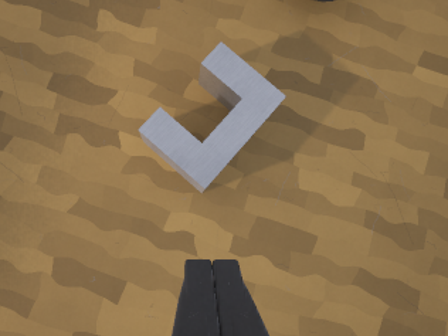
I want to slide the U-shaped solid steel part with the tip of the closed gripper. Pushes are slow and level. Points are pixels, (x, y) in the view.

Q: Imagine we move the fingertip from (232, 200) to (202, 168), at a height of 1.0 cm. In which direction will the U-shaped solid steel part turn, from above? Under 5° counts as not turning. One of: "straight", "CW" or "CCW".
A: CW
